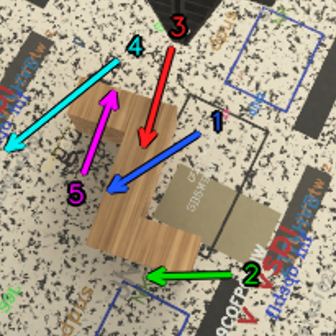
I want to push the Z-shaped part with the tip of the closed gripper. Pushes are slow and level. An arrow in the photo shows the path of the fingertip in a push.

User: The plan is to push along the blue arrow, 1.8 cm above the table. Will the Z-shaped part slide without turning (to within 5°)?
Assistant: No
